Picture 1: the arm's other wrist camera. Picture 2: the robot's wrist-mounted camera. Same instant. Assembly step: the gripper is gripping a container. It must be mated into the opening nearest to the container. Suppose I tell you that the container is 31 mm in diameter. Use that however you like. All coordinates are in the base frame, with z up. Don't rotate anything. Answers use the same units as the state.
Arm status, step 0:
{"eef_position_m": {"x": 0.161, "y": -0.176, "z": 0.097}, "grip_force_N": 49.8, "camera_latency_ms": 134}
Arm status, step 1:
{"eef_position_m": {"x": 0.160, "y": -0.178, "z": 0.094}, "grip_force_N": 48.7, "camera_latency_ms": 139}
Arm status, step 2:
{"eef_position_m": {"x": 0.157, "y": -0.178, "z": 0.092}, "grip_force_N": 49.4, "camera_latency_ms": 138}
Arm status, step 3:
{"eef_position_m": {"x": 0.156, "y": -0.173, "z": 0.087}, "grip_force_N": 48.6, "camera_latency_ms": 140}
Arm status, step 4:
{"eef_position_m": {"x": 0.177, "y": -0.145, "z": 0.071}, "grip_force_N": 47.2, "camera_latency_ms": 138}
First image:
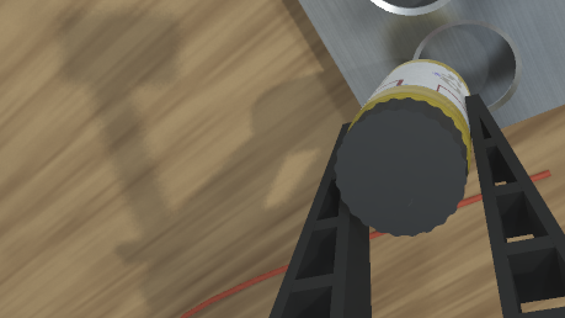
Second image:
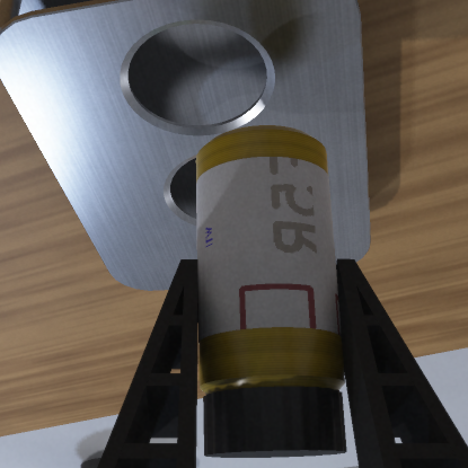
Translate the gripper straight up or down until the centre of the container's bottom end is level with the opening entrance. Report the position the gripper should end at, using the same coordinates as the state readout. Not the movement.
{"x": 0.177, "y": -0.145, "z": 0.049}

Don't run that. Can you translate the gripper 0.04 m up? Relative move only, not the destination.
{"x": 0.000, "y": 0.000, "z": 0.040}
